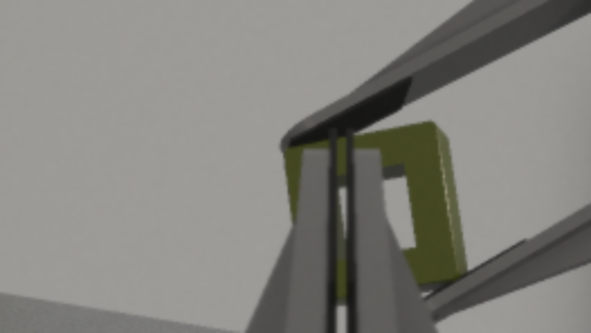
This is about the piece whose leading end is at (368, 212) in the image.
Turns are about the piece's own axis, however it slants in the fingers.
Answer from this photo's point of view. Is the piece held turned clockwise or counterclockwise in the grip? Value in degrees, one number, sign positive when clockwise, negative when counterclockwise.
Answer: 26
